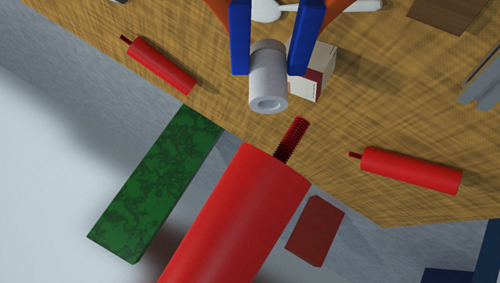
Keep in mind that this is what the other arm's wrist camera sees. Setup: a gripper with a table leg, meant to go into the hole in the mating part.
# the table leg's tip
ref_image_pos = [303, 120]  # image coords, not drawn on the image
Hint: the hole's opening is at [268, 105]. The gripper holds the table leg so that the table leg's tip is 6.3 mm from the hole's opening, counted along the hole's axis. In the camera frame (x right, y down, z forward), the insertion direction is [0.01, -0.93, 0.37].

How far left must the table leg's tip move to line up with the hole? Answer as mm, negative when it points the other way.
+12

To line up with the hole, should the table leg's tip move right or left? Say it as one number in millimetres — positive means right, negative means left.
-12

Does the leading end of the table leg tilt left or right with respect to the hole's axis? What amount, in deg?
right, 33 deg

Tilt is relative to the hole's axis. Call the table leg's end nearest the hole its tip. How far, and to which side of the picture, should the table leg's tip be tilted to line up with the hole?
33° to the left

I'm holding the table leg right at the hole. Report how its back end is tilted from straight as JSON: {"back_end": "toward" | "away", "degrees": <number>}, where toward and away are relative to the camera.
{"back_end": "away", "degrees": 10}

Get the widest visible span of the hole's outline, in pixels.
20 px

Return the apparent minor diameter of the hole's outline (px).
9 px

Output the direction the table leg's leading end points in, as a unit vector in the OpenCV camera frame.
[0.53, -0.84, 0.11]

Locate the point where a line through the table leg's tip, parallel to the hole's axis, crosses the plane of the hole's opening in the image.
[302, 103]
